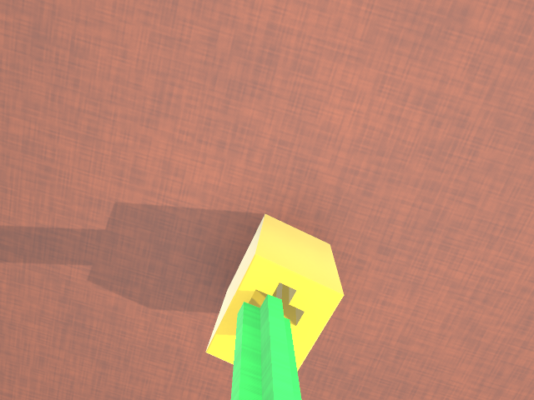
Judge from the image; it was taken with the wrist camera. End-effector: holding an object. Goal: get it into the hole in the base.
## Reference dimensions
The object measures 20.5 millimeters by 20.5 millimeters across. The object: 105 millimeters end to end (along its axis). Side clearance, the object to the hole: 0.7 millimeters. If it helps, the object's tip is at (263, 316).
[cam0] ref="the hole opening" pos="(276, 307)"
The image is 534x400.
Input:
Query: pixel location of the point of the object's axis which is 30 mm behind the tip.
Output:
(265, 374)
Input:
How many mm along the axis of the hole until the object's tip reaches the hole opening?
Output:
1.4 mm
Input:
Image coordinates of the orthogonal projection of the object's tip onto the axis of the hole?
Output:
(276, 309)
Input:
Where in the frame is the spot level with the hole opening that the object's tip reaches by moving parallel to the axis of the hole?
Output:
(263, 314)
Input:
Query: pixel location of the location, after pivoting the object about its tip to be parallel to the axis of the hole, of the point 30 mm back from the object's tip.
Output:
(256, 370)
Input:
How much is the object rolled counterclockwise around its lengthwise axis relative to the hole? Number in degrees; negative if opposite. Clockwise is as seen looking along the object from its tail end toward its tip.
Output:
-0.5
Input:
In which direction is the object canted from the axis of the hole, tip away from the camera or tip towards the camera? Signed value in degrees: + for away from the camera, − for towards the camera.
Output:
-2.7
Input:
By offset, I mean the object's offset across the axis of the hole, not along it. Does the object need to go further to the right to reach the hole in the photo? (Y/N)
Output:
Y
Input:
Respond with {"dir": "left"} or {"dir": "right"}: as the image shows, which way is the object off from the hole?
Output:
{"dir": "left"}
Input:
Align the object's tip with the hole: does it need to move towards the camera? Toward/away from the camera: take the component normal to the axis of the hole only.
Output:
yes
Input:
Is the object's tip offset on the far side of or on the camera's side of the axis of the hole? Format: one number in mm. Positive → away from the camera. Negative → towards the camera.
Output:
3.9
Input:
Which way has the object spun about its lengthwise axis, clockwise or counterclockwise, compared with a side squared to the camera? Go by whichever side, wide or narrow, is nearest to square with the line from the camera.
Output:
clockwise
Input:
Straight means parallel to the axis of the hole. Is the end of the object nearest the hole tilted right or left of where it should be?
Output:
left
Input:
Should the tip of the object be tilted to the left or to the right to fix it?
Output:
The tip should be tilted to the right.
